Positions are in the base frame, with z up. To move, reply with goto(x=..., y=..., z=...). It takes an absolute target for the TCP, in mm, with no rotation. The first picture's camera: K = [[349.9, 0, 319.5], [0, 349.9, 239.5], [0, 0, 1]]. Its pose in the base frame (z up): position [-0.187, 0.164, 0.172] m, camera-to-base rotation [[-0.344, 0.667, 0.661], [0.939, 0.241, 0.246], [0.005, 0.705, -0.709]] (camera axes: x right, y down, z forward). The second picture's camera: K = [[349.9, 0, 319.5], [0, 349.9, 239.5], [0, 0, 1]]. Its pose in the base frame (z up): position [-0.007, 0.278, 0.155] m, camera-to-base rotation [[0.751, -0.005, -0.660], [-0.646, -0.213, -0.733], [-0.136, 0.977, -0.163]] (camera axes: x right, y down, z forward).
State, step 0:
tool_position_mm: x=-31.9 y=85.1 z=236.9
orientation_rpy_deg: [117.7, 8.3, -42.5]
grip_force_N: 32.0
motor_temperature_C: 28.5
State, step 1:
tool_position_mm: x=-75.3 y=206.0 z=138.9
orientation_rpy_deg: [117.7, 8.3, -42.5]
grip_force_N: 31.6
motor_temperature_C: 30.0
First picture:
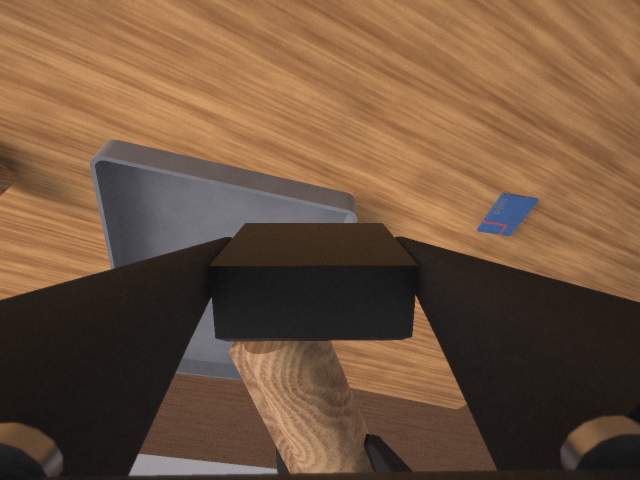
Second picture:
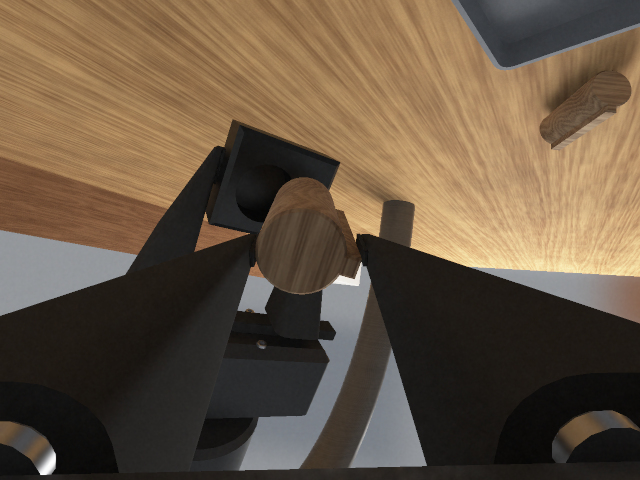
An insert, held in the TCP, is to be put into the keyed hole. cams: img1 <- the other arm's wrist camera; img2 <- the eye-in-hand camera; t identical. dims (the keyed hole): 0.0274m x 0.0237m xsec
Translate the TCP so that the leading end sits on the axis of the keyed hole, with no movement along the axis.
goto(x=-80.4, y=219.0, z=139.7)
